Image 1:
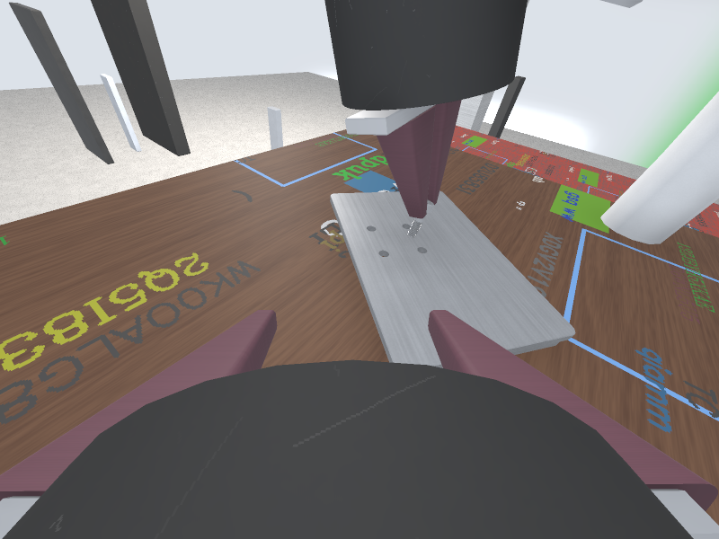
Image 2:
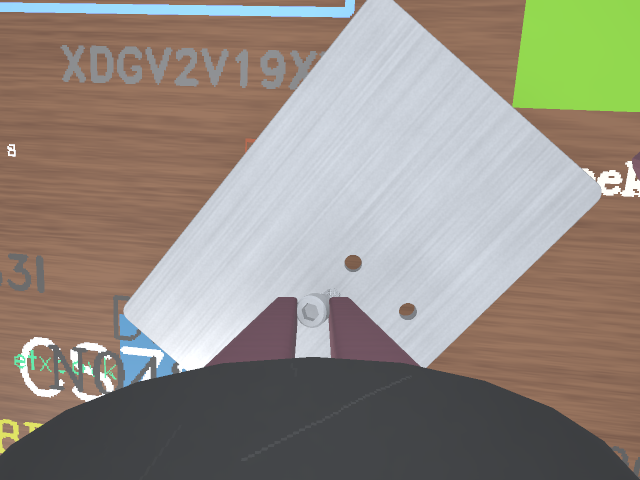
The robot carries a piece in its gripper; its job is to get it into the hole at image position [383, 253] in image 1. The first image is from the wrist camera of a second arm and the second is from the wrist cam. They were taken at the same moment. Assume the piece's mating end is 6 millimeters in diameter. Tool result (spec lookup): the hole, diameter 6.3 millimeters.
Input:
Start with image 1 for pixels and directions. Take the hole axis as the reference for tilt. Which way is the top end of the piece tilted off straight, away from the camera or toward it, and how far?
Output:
Away from the camera, 10 degrees
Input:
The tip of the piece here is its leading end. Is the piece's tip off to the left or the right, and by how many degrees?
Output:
The left, 9°
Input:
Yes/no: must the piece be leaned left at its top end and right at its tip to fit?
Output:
yes
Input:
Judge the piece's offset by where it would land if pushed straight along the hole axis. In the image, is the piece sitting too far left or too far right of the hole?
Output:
Right
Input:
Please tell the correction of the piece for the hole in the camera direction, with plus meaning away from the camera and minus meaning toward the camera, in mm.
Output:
-23.5 mm
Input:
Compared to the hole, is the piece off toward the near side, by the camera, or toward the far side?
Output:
Toward the far side, 23.5 mm.
